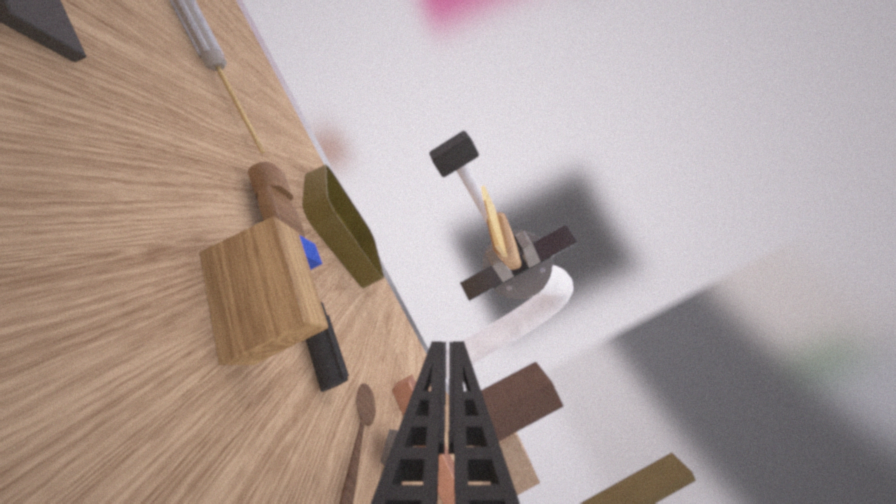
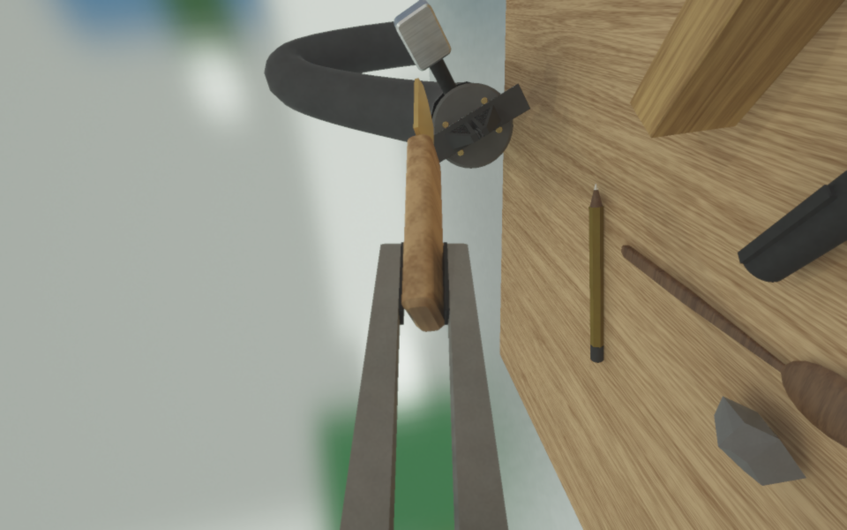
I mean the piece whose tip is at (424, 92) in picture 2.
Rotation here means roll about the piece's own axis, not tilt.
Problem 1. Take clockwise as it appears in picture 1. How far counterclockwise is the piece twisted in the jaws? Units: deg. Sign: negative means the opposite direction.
-15
